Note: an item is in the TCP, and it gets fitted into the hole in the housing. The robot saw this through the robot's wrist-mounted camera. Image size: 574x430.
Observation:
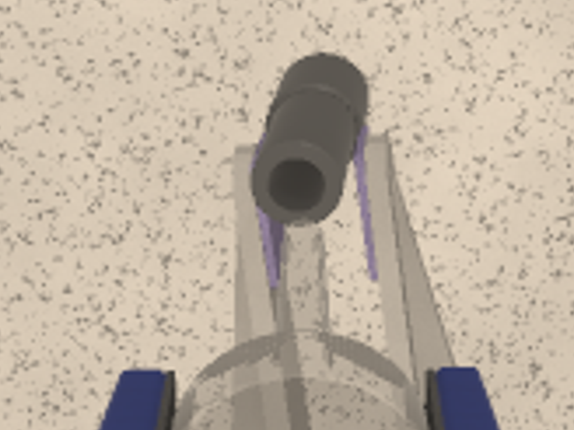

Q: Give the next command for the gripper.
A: Swing the item's back end 6.6° left, pivoting on its tip. Move the item 4 mm left and 2 mm to the far side. Then guide it straight in.
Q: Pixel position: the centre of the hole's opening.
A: (296, 185)
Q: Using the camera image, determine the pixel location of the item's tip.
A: (303, 237)
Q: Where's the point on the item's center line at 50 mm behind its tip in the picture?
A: (301, 394)
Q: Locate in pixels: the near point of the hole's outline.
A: (303, 159)
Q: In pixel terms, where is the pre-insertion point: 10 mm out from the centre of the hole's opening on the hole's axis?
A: (289, 206)
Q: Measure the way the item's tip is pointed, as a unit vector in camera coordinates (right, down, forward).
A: [-0.08, -0.34, 0.94]
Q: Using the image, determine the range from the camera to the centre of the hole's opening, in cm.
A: 25.9 cm
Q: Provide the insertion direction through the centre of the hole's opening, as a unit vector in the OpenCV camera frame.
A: [0.03, -0.33, 0.94]
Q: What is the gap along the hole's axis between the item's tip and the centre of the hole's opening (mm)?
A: 24 mm
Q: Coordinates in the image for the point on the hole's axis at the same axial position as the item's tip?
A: (279, 238)
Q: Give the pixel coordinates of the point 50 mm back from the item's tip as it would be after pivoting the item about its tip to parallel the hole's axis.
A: (261, 391)
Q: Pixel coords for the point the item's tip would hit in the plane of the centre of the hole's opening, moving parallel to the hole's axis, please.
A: (318, 184)
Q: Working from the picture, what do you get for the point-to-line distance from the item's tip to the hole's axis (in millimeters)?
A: 4 mm
